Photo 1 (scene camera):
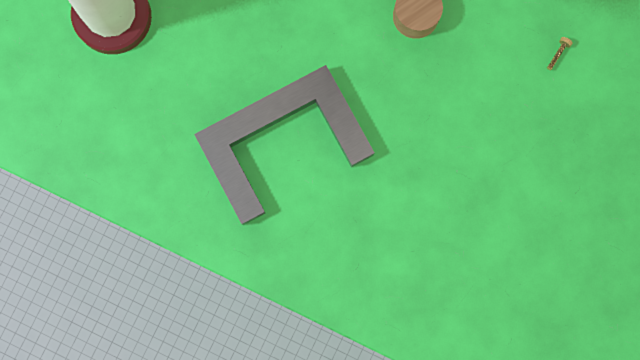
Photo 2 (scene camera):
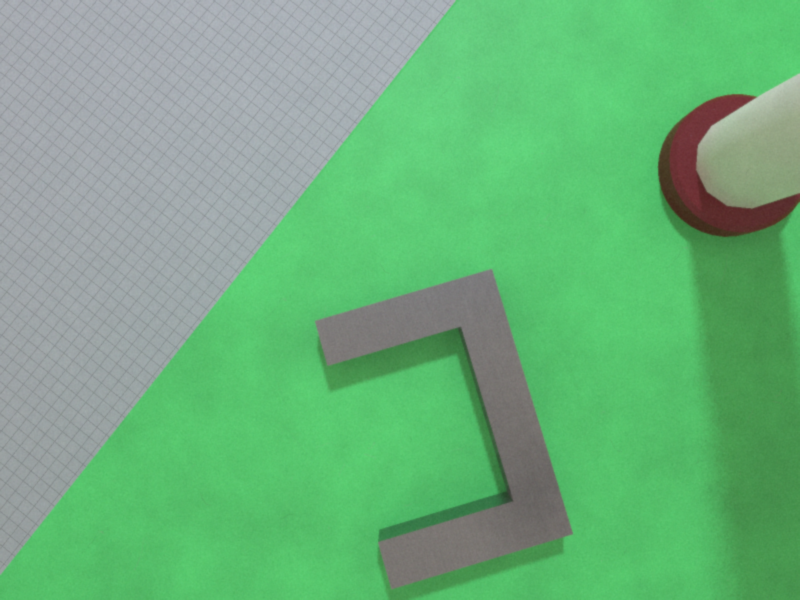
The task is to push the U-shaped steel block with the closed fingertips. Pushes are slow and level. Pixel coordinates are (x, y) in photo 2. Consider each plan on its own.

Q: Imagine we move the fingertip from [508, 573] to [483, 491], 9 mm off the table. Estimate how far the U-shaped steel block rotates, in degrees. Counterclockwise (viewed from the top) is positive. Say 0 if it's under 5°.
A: 0

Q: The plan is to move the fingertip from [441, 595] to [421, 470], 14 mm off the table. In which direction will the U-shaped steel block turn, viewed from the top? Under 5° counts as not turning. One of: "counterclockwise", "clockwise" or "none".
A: clockwise

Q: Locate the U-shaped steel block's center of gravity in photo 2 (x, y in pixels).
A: [462, 417]

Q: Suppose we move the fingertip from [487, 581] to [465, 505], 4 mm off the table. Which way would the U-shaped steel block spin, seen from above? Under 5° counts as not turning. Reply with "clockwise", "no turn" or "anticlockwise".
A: no turn

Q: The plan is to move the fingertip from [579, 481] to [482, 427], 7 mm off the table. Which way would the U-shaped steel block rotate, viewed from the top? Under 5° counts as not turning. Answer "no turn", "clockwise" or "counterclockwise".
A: clockwise

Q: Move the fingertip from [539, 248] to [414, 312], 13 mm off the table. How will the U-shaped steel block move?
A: It slides, and turns counterclockwise by about 25° (seen from above).

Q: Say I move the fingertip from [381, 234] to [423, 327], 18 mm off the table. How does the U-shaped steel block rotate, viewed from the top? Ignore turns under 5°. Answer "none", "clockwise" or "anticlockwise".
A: none

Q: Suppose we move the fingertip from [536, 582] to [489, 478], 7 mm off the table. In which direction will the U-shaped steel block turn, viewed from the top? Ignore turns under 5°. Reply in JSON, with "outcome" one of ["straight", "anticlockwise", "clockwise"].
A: {"outcome": "straight"}
